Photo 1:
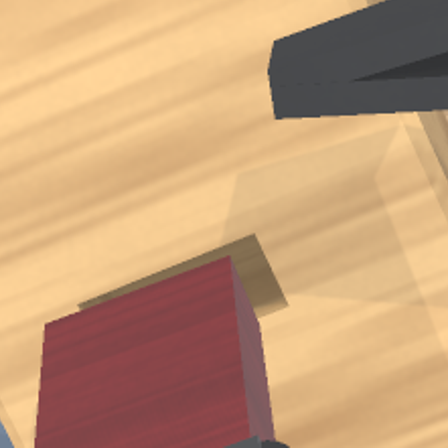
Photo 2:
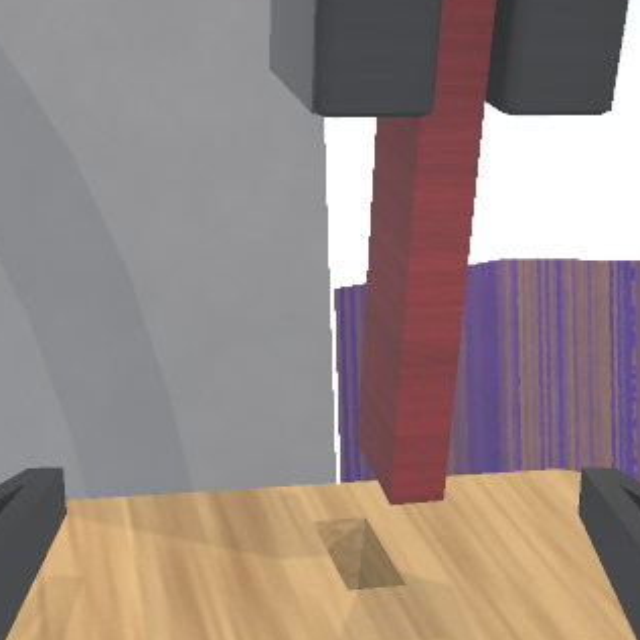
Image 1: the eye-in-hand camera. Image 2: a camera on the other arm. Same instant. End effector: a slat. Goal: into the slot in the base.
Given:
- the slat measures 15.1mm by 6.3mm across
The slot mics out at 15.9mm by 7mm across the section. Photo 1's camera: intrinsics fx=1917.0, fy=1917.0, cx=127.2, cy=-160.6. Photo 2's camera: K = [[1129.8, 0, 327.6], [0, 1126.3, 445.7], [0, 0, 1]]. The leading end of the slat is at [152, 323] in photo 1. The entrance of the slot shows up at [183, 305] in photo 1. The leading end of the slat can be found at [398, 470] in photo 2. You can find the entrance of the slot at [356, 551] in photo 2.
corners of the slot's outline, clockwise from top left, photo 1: [77, 304], [254, 233], [289, 306], [113, 376]
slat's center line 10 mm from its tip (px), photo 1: [154, 392]
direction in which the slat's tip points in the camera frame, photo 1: [0.00, -0.25, 0.97]
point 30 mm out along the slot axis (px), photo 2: [380, 315]
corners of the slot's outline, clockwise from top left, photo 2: [312, 521], [365, 517], [406, 585], [347, 590]
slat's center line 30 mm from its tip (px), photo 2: [418, 222]
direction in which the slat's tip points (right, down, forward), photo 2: [-0.04, 0.88, 0.48]
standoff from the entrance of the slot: 10.5 mm
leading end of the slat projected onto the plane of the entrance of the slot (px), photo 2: [389, 547]
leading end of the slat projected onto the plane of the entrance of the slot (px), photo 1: [157, 262]
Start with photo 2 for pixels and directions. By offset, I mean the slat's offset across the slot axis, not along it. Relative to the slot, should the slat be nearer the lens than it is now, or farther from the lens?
Nearer
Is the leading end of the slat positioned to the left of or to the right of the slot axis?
right
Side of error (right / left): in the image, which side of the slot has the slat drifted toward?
Right
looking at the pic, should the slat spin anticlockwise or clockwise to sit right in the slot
anticlockwise
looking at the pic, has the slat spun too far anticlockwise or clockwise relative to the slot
clockwise
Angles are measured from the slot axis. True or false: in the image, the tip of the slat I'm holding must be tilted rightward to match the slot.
False
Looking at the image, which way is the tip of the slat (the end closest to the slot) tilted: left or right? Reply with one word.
right
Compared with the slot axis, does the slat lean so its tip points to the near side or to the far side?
far side
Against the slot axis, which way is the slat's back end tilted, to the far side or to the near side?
near side
